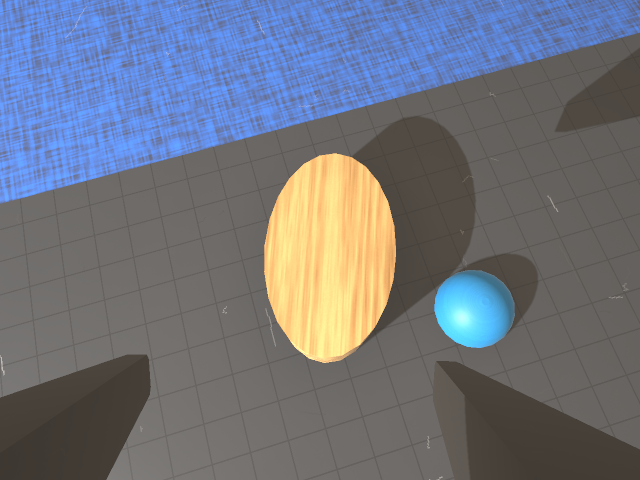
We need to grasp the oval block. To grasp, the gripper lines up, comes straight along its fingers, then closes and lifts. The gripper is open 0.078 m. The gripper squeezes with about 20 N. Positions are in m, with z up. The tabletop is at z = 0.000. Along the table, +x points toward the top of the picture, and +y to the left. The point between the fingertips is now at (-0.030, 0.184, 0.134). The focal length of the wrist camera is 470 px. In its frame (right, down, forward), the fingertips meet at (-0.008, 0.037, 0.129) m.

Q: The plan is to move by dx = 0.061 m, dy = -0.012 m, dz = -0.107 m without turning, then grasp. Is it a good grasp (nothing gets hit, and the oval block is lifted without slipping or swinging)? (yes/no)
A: yes
